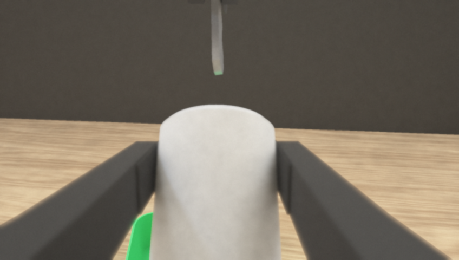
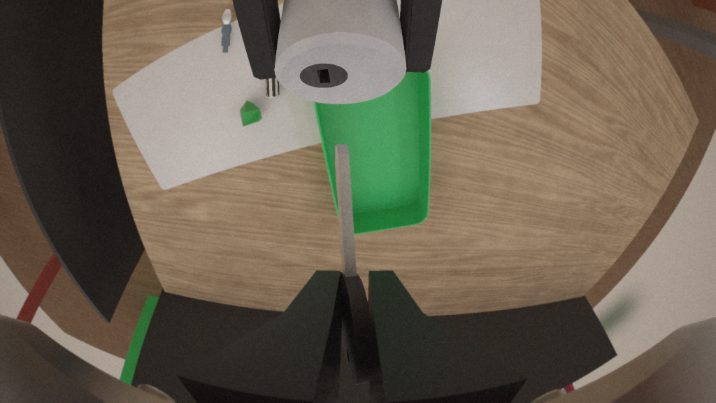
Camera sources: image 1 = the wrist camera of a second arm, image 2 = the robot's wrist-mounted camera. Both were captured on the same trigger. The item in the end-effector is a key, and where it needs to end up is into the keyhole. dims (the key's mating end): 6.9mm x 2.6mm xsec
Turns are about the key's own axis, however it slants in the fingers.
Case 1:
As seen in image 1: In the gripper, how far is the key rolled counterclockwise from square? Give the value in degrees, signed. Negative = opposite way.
11
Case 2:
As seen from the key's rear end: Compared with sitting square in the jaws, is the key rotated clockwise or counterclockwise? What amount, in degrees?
Clockwise, 11°
